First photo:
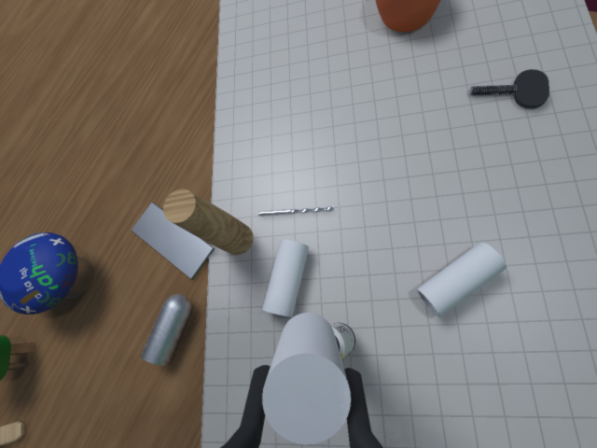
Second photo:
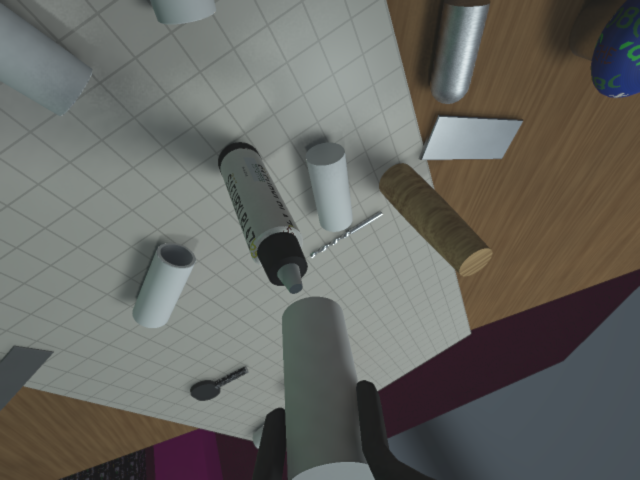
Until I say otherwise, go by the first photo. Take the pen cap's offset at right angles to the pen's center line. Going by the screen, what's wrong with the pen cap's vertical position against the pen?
It's high

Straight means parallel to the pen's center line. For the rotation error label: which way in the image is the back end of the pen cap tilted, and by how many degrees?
Right, 11°

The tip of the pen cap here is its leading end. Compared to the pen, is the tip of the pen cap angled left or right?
Left.

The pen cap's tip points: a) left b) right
a

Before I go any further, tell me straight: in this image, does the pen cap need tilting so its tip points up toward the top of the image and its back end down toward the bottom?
No
